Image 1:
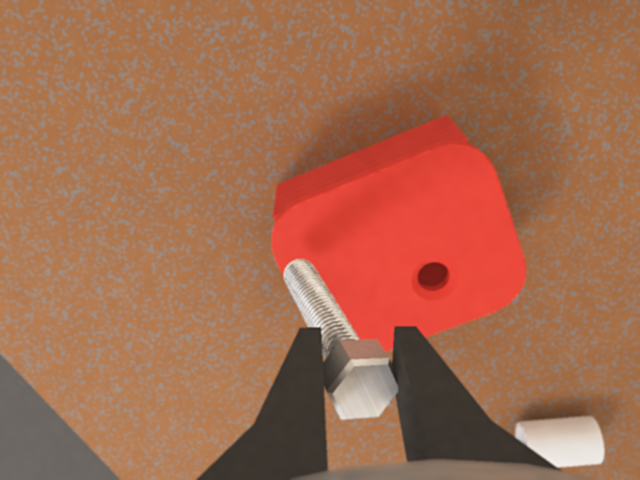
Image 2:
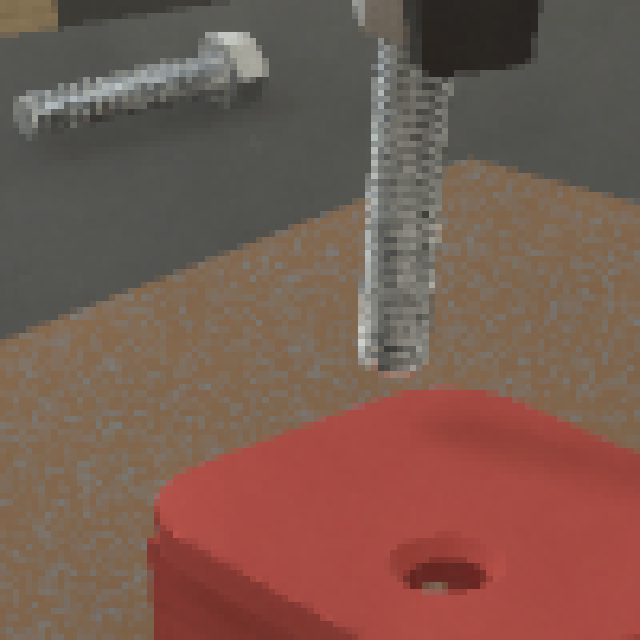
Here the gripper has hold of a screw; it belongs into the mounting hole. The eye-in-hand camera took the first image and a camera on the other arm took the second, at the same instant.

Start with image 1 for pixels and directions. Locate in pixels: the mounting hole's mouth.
(434, 279)
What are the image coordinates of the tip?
(298, 272)
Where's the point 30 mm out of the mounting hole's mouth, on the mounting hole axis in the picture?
(459, 341)
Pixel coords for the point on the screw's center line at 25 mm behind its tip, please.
(327, 322)
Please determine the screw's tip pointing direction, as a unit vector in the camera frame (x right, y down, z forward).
[-0.27, -0.37, 0.89]
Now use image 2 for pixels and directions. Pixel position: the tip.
(393, 355)
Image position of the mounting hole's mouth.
(446, 563)
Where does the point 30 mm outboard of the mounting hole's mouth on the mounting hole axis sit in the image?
(441, 285)
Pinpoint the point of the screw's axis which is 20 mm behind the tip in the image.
(404, 205)
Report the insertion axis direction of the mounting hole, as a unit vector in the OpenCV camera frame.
[-0.04, 0.88, 0.48]
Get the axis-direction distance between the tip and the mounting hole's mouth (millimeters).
8 mm
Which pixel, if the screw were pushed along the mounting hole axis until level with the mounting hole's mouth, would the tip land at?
(395, 418)
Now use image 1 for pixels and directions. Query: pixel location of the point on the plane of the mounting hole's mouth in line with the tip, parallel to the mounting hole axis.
(299, 259)
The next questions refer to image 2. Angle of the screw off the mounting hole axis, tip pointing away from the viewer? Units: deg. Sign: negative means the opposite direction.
+14
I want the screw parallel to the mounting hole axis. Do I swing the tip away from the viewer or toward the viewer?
toward
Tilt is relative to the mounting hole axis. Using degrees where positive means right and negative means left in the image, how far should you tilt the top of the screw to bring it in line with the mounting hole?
-5°
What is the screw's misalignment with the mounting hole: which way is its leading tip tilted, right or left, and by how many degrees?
Left, 5 degrees
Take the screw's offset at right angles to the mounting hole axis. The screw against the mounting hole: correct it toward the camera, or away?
toward the camera
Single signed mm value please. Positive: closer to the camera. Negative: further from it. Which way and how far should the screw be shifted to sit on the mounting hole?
35
